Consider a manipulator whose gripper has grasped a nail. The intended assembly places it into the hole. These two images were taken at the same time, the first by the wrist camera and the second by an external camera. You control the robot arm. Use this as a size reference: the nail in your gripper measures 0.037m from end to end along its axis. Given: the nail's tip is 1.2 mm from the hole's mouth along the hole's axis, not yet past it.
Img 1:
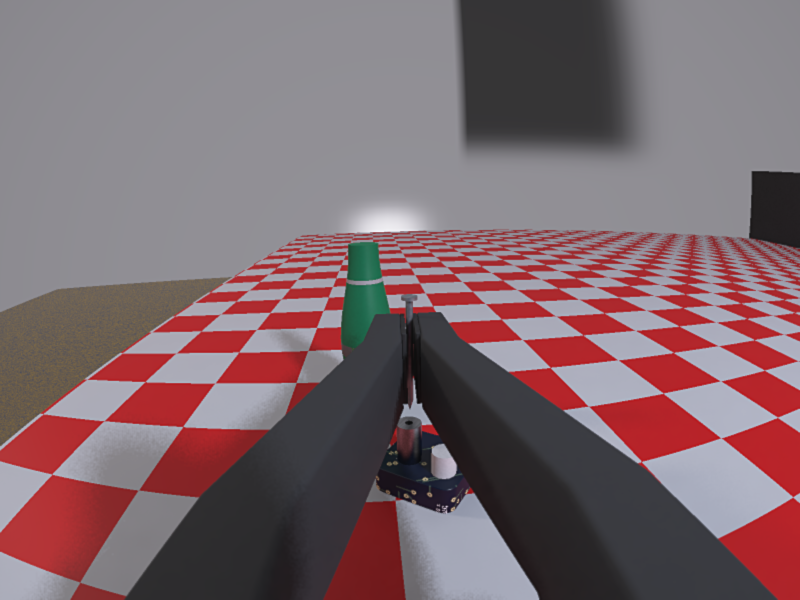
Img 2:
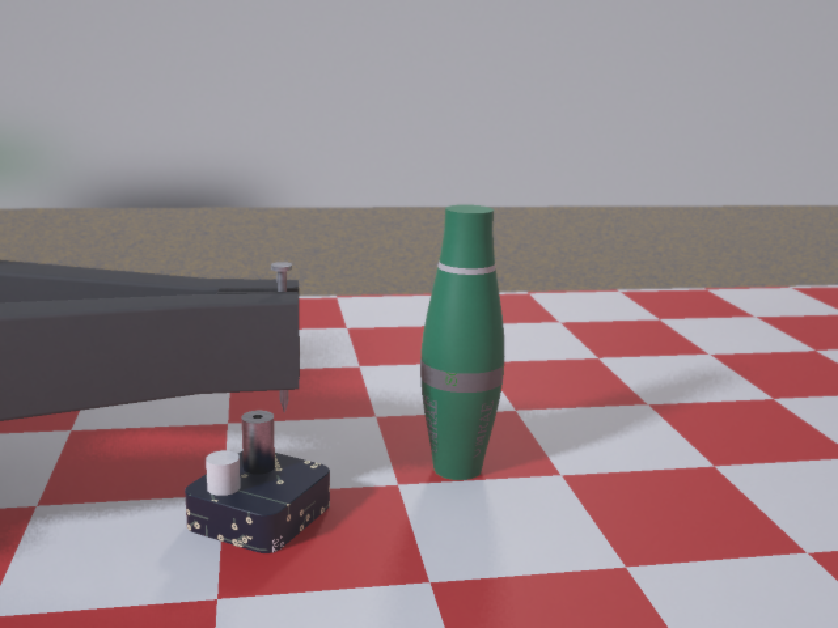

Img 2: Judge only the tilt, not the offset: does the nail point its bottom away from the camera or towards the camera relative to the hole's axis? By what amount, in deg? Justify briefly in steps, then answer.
If it were straight, the nail would be seen about 67° from end-on
It's seen about 66° from end-on
Its back end leans 67 - 66 = 1° towards the camera, so its bottom points away from the camera
=> away, 1 deg
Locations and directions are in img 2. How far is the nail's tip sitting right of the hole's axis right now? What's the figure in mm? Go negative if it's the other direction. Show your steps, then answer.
Bottom at [284, 412], hole at [257, 416]
Gap along the axis ≈ 1.2 mm
Pushed straight in, it lands at [284, 416]
Its miss has a component of 26.9 px right
Scale that way ≈ 4.12 px/mm
Offset = 26.9 / 4.12 = 6.5 mm
=> 6.5
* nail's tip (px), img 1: [409, 409]
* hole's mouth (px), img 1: [409, 422]
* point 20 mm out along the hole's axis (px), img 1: [408, 364]
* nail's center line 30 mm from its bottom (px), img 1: [409, 320]
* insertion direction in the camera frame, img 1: [0.02, 0.97, 0.25]
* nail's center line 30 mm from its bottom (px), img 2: [282, 295]
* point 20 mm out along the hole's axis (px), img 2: [255, 339]
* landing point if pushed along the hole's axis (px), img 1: [409, 412]
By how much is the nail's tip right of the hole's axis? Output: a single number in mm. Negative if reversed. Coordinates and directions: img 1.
0.4
